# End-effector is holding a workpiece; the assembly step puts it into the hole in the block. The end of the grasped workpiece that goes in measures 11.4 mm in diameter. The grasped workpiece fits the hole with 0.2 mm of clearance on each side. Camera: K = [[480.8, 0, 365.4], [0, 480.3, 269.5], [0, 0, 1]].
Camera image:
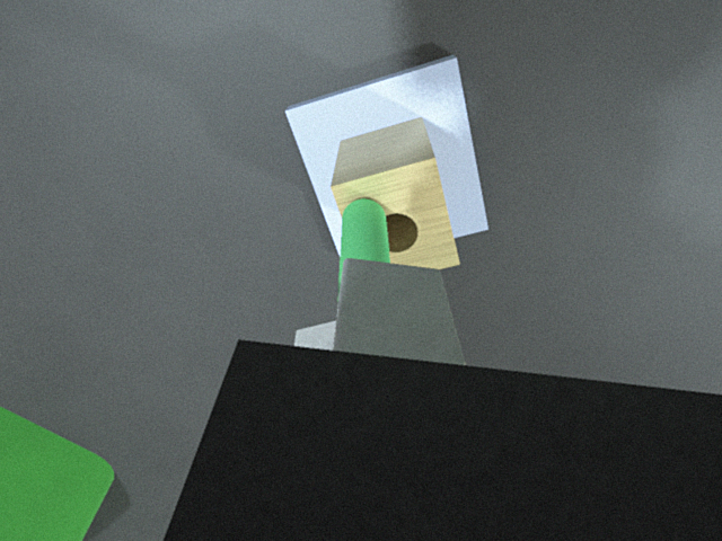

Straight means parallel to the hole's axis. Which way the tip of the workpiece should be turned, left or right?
It should be turned to the right.
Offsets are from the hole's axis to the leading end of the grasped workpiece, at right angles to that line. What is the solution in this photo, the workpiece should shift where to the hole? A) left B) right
B
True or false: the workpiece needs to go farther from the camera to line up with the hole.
True
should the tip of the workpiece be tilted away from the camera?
yes
